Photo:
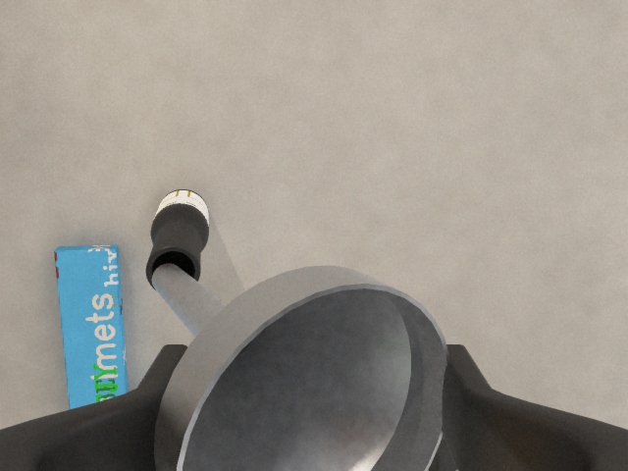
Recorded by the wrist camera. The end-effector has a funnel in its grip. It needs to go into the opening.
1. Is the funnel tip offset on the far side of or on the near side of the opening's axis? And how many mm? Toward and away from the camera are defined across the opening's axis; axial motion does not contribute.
far side, 2 mm
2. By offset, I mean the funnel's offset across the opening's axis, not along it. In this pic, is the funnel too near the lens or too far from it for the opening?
Too far
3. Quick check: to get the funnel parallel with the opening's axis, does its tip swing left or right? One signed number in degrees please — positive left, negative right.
-20
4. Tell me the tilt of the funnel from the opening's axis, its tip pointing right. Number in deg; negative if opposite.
-20
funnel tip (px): (167, 278)
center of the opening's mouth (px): (173, 271)
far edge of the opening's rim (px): (169, 291)
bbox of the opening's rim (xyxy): [151, 251, 194, 291]
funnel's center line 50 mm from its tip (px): (239, 347)
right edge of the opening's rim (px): (194, 275)
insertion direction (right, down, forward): [-0.19, -0.23, 0.95]
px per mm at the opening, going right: 3.5
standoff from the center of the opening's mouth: 2 mm
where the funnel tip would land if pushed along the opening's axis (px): (167, 276)
